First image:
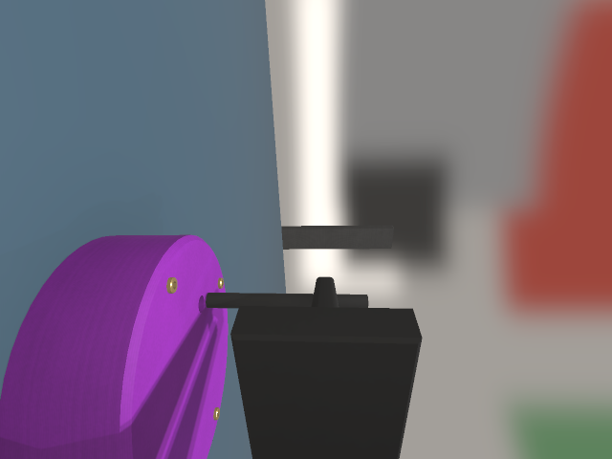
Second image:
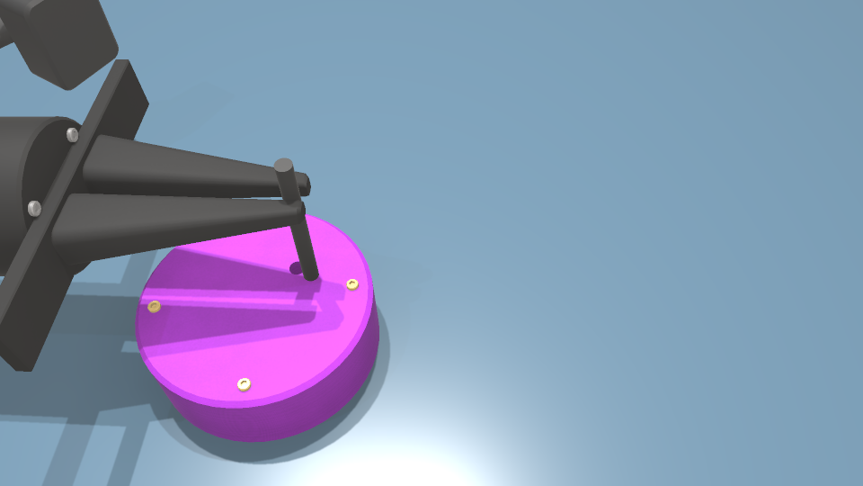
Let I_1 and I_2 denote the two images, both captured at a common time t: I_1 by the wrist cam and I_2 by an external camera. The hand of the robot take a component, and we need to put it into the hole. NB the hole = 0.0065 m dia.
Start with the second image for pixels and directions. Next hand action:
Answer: Tilt the component's tail end 2° away from the viewer, pivoting on its tip. Move the component 4.5 mm to the left and 5.3 mm away from the viewer. Then slide it straight in.
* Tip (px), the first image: (207, 300)
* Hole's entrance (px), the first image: (201, 304)
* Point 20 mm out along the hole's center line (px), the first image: (253, 304)
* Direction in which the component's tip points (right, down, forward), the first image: [-1.00, -0.01, 0.00]
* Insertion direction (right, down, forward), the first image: [-1.00, 0.01, 0.04]
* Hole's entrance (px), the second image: (297, 267)
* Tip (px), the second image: (311, 274)
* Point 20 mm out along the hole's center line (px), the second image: (288, 236)
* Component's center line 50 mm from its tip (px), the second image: (290, 192)
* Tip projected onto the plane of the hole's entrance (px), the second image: (311, 275)
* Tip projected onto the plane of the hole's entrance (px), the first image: (207, 300)

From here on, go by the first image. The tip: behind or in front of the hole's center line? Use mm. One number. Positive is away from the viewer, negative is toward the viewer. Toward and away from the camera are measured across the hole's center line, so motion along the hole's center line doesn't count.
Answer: 6.8

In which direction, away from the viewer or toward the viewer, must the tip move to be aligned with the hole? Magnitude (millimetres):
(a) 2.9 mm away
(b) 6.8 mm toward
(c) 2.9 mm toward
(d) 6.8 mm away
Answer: b
